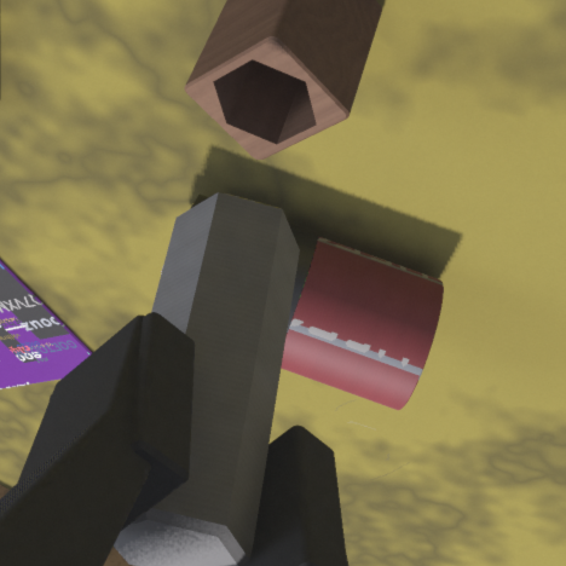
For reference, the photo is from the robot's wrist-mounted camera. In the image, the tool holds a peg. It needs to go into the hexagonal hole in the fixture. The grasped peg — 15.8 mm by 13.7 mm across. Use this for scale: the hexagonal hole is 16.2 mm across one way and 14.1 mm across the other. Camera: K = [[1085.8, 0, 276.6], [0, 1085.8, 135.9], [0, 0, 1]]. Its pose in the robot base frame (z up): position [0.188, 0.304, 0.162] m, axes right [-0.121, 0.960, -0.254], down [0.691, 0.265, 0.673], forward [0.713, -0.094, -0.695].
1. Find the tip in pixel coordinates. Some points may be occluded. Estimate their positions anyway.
(239, 228)

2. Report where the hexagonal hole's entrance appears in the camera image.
(264, 103)

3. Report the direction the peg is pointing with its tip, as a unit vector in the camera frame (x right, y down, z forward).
[0.14, -0.72, 0.68]

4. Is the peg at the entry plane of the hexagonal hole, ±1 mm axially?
no

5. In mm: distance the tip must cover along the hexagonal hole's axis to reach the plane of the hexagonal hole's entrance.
27.4 mm

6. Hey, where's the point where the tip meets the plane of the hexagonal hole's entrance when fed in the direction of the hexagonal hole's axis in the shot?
(293, 86)

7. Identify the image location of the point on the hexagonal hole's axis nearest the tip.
(208, 243)

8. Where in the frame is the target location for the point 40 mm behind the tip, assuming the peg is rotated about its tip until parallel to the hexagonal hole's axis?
(126, 526)

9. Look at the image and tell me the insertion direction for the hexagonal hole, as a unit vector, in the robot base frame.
[0.00, 0.00, -1.00]

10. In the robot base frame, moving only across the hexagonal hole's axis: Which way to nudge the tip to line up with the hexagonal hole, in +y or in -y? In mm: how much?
-y, 3.6 mm

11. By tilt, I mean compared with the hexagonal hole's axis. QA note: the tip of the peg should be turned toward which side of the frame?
Right

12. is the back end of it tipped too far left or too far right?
right

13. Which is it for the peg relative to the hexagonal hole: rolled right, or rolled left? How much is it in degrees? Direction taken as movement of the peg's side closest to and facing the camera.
left, 3 deg

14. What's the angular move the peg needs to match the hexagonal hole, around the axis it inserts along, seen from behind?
3 degrees clockwise

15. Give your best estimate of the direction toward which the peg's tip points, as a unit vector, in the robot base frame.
[-0.03, -0.12, -0.99]

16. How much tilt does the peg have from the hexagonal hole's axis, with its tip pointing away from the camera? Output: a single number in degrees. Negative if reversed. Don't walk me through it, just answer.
-1

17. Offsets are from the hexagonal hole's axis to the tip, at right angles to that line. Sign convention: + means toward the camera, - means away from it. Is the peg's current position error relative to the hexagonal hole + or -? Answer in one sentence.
The error is +.

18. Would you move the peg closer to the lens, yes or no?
No

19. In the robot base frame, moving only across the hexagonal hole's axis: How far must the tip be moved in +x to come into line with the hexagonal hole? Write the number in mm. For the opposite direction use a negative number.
4.6

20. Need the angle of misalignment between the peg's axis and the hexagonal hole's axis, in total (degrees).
7 deg
